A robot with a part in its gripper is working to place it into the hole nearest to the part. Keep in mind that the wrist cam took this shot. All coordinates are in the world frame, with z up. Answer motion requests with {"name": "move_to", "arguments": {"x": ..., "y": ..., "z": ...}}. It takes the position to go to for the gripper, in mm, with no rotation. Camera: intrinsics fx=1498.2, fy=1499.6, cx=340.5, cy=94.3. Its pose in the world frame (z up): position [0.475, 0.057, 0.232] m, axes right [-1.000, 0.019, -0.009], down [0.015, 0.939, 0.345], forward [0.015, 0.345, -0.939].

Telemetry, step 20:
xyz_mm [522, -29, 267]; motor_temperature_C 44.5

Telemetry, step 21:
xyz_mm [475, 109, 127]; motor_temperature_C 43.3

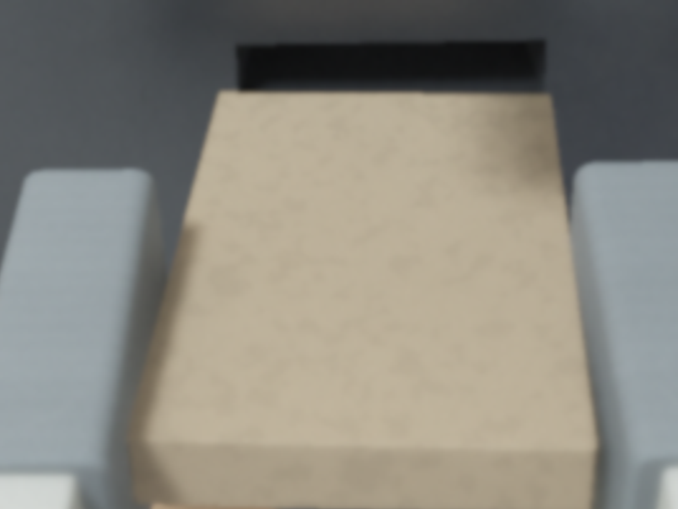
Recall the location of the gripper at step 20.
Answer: [522, -29, 267]
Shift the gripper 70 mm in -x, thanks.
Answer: {"name": "move_to", "arguments": {"x": 405, "y": 109, "z": 127}}
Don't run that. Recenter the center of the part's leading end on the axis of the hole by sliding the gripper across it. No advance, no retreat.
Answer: {"name": "move_to", "arguments": {"x": 474, "y": 108, "z": 127}}
